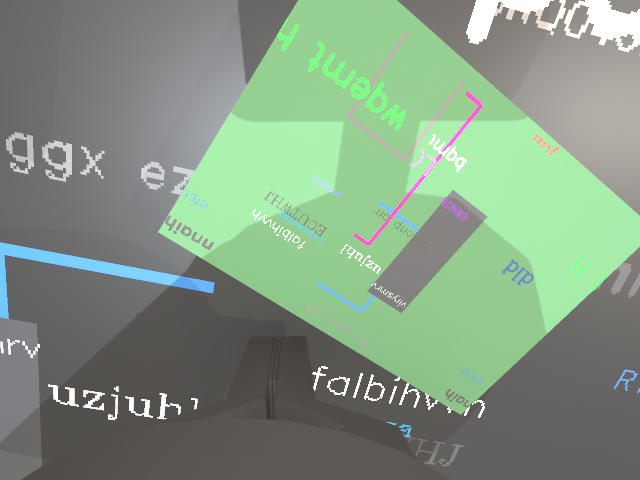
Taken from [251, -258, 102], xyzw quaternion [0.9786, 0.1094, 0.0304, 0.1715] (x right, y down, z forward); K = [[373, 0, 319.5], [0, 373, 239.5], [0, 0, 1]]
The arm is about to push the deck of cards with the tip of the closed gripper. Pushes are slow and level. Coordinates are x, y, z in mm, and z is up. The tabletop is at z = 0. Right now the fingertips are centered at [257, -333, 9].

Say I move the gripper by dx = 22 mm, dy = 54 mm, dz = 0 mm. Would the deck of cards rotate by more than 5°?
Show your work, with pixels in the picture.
The push goes from [279, 366] to [403, 213].
In the picture, it goes mostly up.
The center of mass is at [401, 219].
The push's line passes through the center of mass.
Pushing up, through the center of mass, slides it with almost no turn.
Answer: No.

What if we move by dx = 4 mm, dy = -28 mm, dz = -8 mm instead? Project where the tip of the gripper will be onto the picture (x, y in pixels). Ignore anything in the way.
[277, 417]
